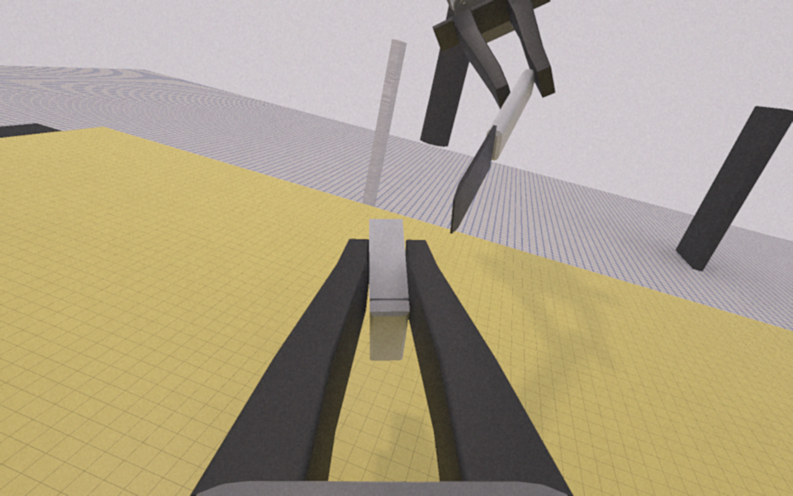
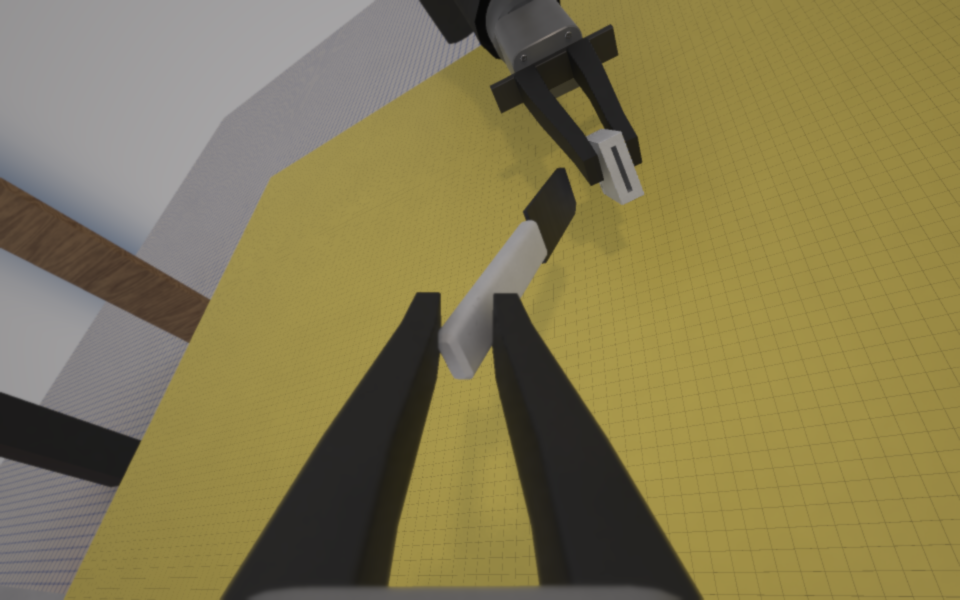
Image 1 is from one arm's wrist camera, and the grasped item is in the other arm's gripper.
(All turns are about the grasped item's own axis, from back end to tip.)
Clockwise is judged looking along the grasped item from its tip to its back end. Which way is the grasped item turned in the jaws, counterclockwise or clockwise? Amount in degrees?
clockwise, 26 degrees
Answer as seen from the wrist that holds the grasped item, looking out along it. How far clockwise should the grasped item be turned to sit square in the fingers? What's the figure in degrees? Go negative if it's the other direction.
+26
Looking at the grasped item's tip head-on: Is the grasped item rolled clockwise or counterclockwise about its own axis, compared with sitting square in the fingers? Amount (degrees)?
clockwise, 26 degrees
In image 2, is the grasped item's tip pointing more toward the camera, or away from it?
away
